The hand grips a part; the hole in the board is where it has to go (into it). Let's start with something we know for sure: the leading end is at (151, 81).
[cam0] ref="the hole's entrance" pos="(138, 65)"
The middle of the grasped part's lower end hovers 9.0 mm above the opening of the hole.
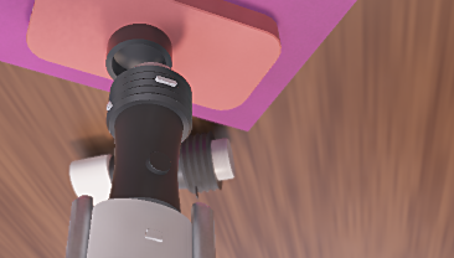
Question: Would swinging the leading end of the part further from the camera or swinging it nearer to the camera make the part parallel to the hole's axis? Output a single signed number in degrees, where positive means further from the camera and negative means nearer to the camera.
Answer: 0
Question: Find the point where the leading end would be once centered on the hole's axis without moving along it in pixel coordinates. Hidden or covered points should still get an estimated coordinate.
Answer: (137, 87)
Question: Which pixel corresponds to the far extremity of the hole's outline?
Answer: (138, 84)
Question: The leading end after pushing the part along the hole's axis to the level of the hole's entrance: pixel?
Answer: (152, 59)
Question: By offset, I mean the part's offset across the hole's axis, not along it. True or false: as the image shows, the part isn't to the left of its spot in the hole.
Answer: True
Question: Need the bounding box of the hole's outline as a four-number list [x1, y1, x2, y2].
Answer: [111, 43, 166, 84]
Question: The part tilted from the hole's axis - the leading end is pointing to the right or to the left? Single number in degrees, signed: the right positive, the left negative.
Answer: +1
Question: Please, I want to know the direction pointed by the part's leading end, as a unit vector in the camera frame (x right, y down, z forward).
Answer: [0.08, -0.80, 0.60]
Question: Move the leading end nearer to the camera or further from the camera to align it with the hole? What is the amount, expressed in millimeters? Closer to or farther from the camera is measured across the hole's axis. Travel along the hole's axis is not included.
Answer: 2 mm further
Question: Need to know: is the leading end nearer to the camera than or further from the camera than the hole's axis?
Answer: nearer
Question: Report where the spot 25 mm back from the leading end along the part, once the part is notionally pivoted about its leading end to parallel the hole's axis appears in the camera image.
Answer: (149, 152)
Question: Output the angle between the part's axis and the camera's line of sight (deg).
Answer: 44
